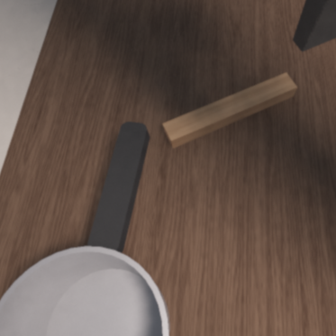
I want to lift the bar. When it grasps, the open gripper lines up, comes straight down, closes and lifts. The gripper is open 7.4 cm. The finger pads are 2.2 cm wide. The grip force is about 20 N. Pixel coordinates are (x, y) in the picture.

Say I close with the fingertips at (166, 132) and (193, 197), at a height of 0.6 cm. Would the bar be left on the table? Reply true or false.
true
